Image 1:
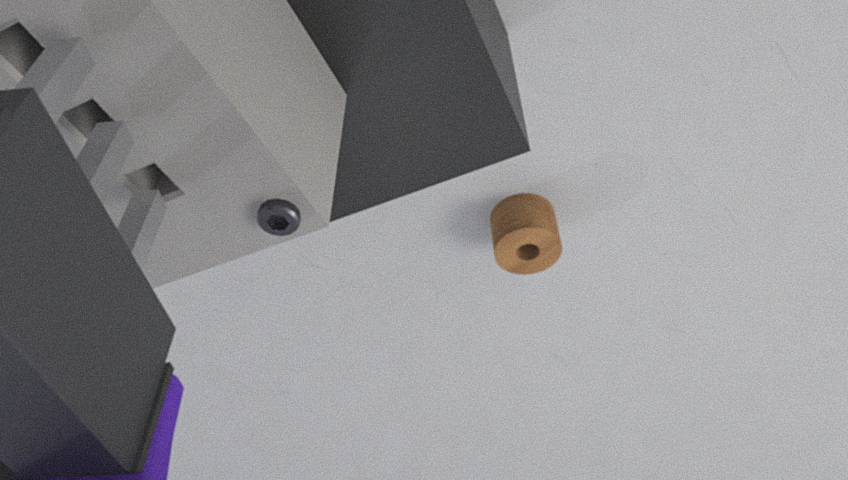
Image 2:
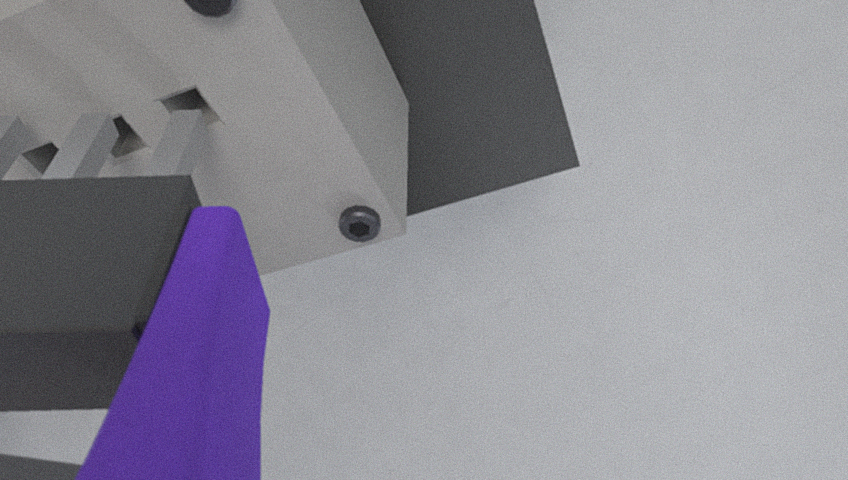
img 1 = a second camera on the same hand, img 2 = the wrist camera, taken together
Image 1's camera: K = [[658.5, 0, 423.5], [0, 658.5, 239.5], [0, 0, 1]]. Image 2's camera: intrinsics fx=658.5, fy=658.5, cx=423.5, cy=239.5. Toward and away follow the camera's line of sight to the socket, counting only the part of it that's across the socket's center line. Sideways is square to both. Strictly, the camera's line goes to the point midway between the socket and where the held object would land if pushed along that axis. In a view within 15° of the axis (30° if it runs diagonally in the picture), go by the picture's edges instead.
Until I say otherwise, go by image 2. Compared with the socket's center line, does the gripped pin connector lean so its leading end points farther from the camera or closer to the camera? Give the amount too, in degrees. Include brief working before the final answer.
If it were straight, the gripped pin connector would be seen about 42° from end-on
It's seen about 42° from end-on
Its rear end leans 42 - 42 = 0°
So: 0°
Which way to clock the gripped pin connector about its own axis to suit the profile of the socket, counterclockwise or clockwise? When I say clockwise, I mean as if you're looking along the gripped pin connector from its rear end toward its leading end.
counterclockwise
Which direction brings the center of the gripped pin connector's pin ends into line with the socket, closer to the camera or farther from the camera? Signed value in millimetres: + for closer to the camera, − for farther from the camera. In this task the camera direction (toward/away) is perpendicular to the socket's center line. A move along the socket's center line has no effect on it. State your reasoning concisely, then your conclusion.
Image 2: leading end at (100, 124), socket at (116, 140)
Image 1: leading end at (116, 132), socket at (90, 124)
Let g be the gap along the axis, d the offset away from image 2's camera, and s the offset to the right in image 2
s ≈ -2.6 mm
In image 2 it looks -1.0 mm out along the axis: 0.68 g + 0.73 d + 0.01 s = -1.0
In image 1 it looks 3.1 mm across the axis (right is positive): -1.0 d + 0.1 s = 3.1
Solving: g = 2.2 mm, d = -3.4 mm
So: -3.4
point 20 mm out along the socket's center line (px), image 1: (29, 226)
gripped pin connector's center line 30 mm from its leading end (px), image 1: (21, 308)
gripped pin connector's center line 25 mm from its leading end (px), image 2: (20, 263)
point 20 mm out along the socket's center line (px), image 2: (61, 243)
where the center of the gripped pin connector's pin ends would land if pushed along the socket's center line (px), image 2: (106, 114)
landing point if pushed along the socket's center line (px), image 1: (121, 123)
